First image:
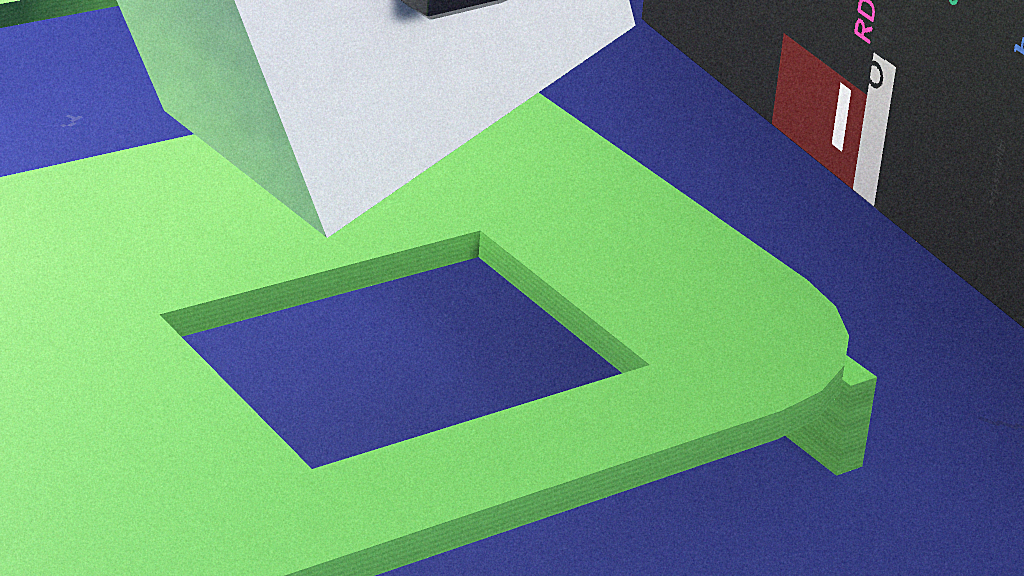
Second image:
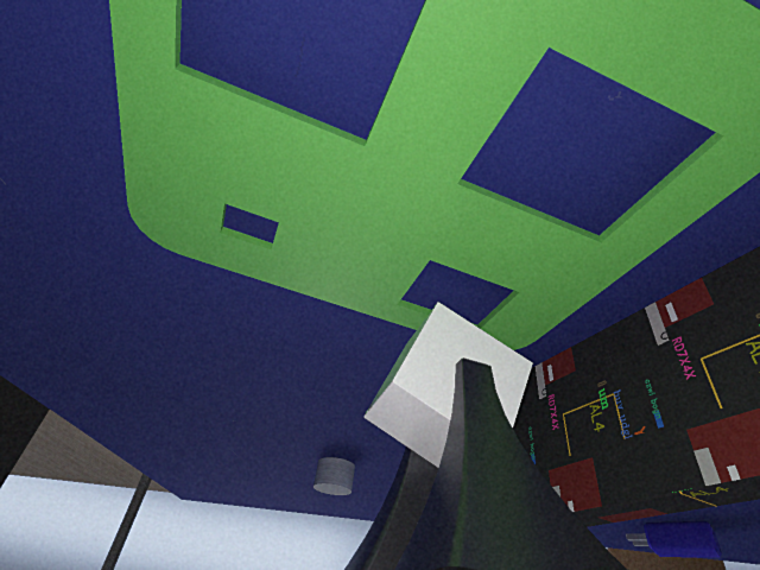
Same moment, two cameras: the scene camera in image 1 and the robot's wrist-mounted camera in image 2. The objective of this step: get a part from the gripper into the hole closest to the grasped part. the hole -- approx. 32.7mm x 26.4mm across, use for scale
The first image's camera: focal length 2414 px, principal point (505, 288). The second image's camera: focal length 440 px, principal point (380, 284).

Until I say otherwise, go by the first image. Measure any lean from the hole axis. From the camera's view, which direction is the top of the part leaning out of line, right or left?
Left
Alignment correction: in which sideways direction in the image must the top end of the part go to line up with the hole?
Right
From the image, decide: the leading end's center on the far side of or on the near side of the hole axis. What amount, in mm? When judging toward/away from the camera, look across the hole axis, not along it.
4.1 mm to the far side
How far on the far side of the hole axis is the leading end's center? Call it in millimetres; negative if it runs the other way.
4.1
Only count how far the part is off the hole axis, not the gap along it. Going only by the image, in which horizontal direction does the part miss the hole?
Leftward
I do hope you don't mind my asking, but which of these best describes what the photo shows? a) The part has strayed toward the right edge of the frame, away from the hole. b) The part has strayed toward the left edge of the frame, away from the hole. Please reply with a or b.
b
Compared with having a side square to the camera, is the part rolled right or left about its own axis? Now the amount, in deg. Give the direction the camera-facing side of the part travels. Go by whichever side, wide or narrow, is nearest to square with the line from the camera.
24° right
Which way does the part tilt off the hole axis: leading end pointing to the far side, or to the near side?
far side
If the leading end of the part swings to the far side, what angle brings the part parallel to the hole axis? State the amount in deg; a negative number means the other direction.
-13
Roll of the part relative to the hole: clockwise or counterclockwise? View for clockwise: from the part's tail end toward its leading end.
counterclockwise
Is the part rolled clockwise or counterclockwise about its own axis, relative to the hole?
counterclockwise
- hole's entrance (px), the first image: (403, 339)
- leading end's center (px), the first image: (396, 70)
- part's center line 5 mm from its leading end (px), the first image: (380, 22)
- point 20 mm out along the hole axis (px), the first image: (413, 128)
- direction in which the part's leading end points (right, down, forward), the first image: [0.23, 0.71, 0.67]
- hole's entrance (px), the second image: (455, 298)
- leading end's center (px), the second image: (465, 352)
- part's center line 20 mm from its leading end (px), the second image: (441, 404)
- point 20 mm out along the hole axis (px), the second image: (455, 348)
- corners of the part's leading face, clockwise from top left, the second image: (438, 301), (532, 362), (488, 396), (407, 343)
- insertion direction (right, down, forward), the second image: [0.11, -0.76, 0.64]
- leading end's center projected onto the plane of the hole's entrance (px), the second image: (464, 292)
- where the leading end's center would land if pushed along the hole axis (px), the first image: (385, 314)
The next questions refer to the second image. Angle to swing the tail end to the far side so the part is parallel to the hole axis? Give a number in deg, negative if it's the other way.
10
